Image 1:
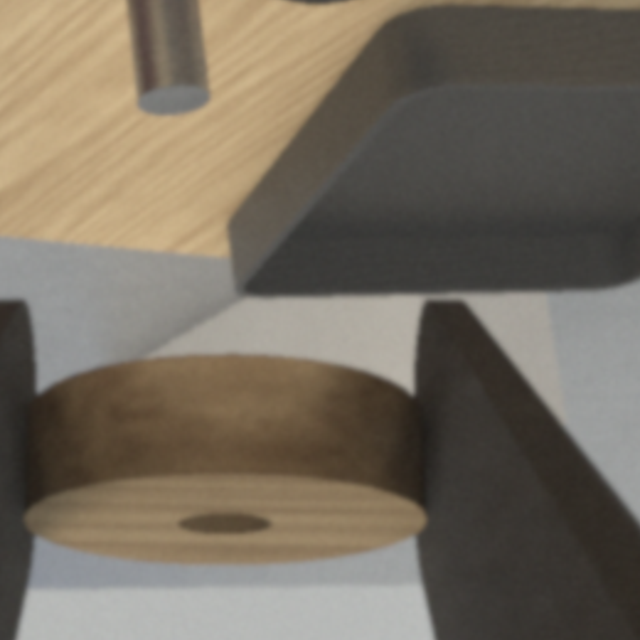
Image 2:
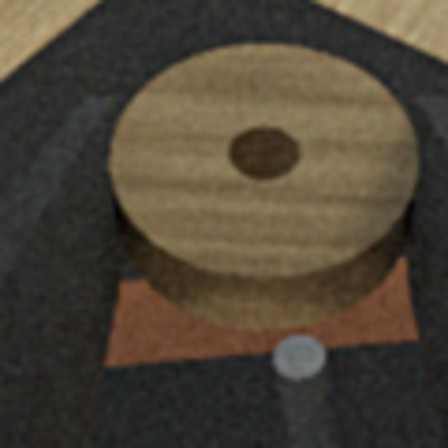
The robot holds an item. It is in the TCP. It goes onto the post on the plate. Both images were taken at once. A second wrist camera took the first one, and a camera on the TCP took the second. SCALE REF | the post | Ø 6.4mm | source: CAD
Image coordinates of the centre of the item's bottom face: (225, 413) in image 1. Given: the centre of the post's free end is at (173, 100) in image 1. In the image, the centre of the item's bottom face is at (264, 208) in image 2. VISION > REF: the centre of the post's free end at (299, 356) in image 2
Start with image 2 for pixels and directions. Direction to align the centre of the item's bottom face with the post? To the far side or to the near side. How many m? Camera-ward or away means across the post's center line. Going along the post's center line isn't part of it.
near side, 0.0004 m
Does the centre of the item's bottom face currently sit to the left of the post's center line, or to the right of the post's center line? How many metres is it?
left, 0.0012 m
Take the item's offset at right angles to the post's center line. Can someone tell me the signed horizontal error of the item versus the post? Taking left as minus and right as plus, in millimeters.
-1.2 mm
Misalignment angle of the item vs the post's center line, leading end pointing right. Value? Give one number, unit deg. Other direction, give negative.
-6
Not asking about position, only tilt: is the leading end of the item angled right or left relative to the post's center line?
left
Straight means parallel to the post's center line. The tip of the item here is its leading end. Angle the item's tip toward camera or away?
toward
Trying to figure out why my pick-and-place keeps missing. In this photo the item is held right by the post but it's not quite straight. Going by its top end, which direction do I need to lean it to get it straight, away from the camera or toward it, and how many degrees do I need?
Away from the camera, 3°
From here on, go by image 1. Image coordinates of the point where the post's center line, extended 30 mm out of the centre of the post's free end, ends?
(212, 435)
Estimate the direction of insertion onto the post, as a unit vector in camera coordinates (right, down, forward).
[-0.11, -0.96, 0.26]
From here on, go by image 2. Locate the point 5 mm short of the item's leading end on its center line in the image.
(264, 179)
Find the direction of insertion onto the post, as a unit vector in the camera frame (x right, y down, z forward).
[0.11, 0.68, 0.72]
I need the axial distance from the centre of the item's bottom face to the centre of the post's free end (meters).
0.0282 m
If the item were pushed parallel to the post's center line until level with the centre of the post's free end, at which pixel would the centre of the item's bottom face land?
(289, 355)
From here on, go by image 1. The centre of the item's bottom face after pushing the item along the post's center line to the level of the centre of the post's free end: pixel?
(188, 100)
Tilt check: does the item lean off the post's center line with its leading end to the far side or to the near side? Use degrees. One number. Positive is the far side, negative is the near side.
+2
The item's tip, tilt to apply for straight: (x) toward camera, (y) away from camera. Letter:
x
